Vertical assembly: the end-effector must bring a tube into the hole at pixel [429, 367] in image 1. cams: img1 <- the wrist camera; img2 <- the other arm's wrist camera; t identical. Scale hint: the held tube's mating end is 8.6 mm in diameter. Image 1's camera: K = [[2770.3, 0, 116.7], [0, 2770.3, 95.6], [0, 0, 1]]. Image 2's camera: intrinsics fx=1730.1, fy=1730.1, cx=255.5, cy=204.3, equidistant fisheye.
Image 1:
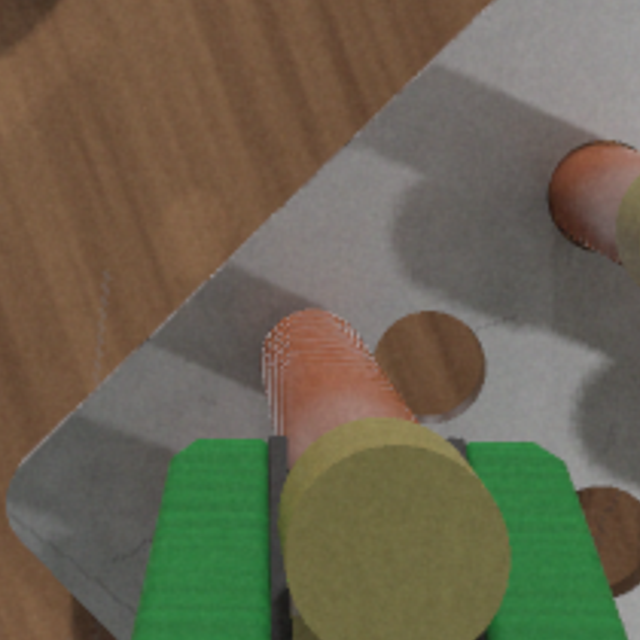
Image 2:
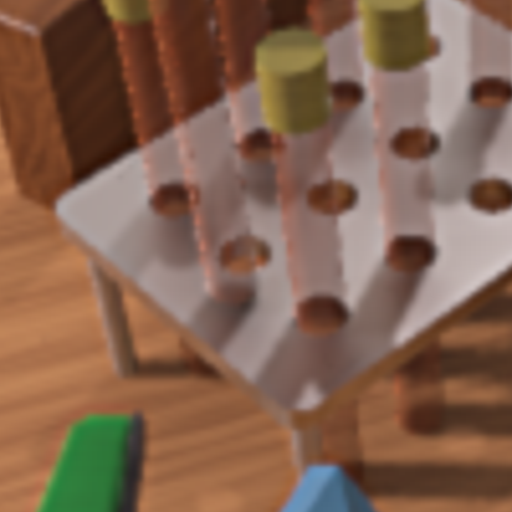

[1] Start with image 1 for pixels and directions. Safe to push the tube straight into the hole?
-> Not yet. Shift the tube 10 mm right and 1 mm toward the bottom of the picture. Then guide it straight in.
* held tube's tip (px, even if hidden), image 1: (312, 361)
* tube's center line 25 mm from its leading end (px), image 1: (326, 392)
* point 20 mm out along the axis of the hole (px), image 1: (448, 397)
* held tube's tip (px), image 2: (234, 287)
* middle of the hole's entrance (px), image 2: (245, 254)
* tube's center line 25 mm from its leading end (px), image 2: (213, 176)
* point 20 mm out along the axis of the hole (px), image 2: (231, 168)
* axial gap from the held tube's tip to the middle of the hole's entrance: 2 mm
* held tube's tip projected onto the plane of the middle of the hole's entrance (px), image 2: (235, 295)
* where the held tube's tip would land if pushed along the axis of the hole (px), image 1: (312, 358)
